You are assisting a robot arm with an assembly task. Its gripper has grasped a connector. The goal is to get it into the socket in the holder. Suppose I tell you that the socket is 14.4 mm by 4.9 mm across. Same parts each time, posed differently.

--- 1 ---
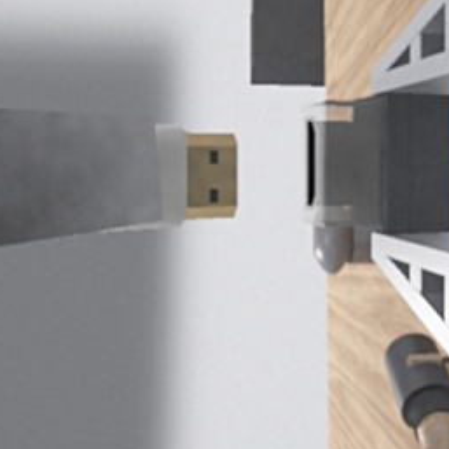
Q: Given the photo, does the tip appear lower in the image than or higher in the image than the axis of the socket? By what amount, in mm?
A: lower, 2 mm

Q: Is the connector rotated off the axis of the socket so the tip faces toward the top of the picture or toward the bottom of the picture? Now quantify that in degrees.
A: up, 0.4°

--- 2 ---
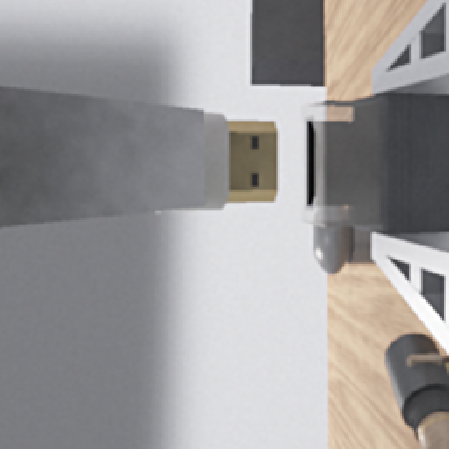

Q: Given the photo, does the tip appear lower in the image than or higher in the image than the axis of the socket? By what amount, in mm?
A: 0 mm

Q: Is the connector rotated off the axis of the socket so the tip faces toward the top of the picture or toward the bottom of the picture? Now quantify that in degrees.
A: down, 0.1°

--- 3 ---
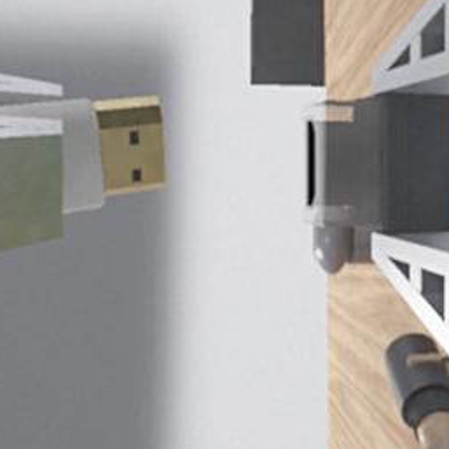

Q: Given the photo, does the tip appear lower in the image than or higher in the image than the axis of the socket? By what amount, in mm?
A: higher, 3 mm

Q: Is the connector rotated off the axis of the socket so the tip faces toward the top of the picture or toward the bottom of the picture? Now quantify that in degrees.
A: up, 7.7°

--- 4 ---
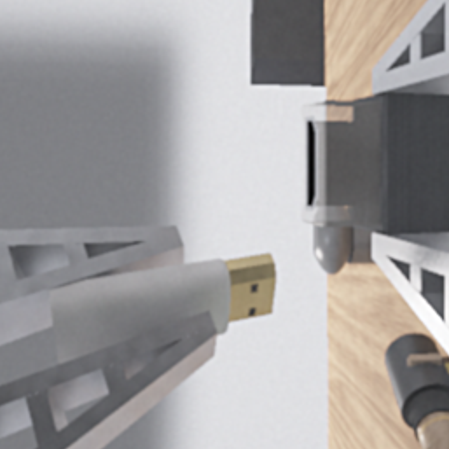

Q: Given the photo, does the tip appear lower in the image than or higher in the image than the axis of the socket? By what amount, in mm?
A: lower, 22 mm

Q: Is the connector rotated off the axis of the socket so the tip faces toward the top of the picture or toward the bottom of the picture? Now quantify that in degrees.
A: up, 6.3°
